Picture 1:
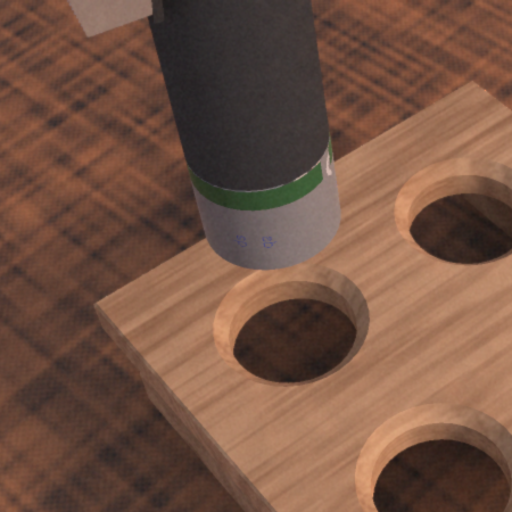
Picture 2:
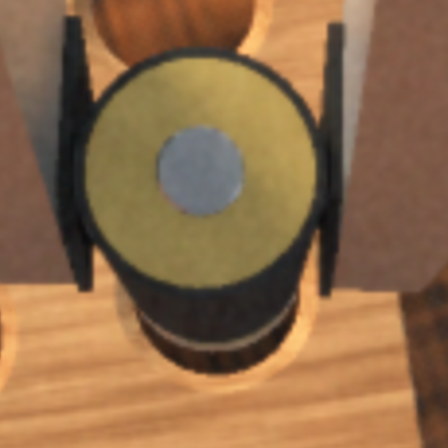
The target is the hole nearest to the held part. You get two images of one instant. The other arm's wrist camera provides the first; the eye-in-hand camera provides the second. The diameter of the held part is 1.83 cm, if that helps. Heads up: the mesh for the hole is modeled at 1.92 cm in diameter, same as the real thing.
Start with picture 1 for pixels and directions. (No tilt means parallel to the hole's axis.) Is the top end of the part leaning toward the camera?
No

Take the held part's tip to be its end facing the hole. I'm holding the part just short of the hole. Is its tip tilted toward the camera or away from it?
Toward the camera.
